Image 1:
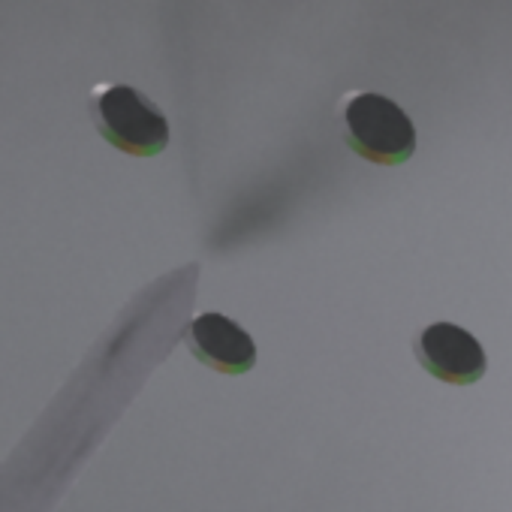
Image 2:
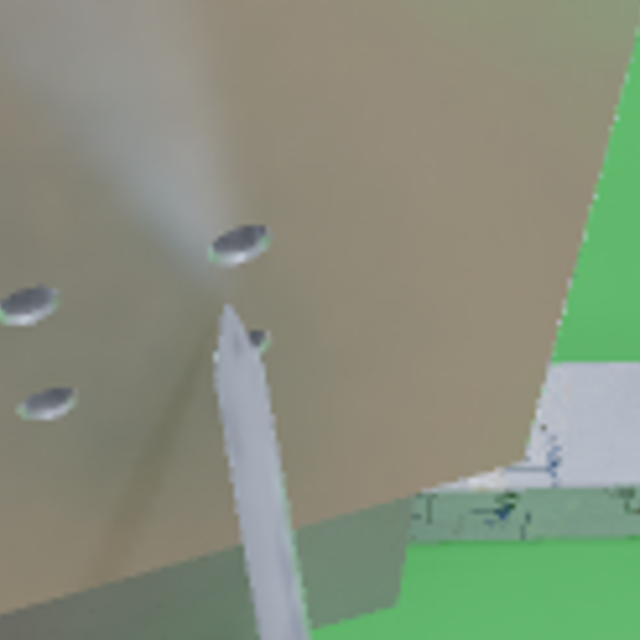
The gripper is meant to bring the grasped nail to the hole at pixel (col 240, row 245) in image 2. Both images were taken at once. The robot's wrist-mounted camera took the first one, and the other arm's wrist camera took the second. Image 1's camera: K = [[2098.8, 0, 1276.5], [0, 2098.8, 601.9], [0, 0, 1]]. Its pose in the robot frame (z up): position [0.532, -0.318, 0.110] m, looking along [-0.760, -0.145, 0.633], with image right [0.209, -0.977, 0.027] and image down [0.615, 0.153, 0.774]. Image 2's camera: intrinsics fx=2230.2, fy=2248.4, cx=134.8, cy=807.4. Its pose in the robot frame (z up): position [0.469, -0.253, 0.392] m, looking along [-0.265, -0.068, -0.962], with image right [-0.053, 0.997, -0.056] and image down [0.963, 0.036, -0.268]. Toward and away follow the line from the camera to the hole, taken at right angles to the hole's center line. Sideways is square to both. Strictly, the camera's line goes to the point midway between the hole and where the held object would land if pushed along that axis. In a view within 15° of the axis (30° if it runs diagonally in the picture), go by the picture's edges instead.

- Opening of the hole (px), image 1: (219, 342)
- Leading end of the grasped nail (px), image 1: (196, 263)
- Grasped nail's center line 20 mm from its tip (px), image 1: (93, 399)
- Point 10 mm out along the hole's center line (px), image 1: (157, 408)
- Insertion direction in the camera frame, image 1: [0.12, -0.63, 0.77]
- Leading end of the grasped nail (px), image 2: (227, 305)
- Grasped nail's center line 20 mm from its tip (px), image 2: (260, 494)
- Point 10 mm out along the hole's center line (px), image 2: (271, 338)
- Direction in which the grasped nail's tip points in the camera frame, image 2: [-0.15, -0.95, 0.27]
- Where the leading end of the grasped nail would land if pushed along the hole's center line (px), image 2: (223, 294)
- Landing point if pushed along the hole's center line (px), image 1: (203, 256)

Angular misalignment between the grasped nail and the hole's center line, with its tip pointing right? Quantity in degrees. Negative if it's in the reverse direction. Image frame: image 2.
7

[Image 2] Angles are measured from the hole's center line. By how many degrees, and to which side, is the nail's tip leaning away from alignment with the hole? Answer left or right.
7 degrees, right

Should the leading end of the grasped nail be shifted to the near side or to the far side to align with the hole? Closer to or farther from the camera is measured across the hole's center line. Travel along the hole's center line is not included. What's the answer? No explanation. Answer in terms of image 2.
Near side

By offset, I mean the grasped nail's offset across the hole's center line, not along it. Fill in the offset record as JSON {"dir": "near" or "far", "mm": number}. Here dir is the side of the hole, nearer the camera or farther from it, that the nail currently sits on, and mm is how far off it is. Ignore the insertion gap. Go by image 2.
{"dir": "far", "mm": 8.1}

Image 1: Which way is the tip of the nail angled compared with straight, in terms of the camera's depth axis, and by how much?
Away from the camera, 6°

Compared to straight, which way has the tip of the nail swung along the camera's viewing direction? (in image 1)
Away from the camera

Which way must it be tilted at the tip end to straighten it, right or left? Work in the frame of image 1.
right

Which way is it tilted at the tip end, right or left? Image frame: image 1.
left
